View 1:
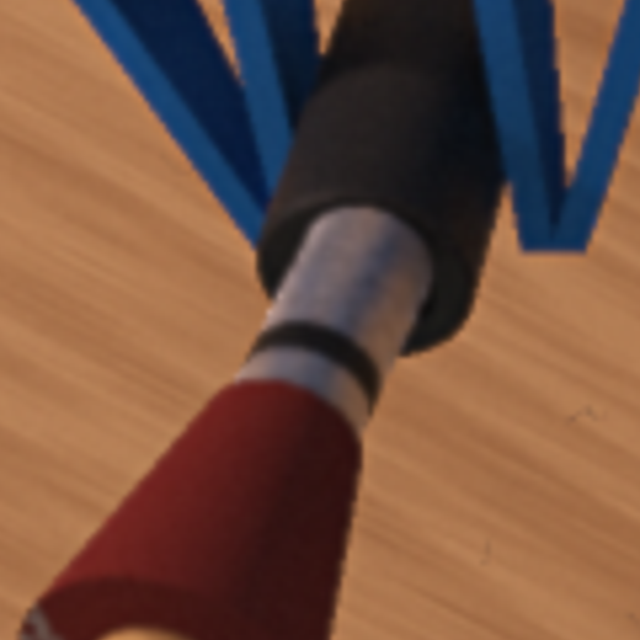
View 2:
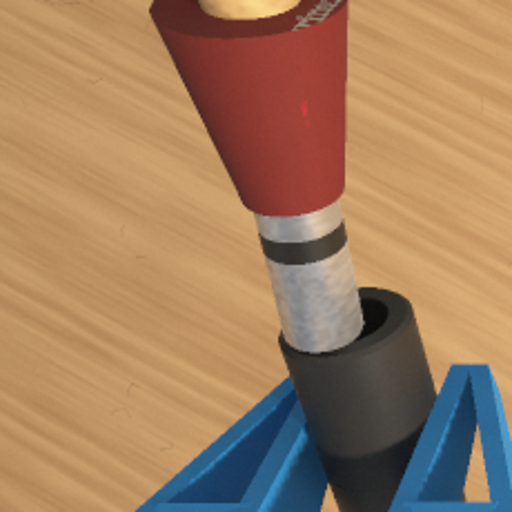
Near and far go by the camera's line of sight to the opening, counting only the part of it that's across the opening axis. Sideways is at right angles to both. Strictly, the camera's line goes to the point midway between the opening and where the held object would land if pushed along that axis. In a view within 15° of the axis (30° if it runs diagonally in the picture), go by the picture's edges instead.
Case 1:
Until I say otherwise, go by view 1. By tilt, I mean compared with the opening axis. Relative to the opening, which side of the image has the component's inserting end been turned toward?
Right
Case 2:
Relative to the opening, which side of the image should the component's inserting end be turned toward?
Left
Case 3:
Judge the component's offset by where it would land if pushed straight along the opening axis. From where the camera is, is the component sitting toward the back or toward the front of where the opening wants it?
front
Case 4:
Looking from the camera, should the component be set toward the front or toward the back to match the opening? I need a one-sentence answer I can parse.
It should be set toward the back.
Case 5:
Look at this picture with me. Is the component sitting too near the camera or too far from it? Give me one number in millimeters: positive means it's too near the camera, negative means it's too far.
+2 mm
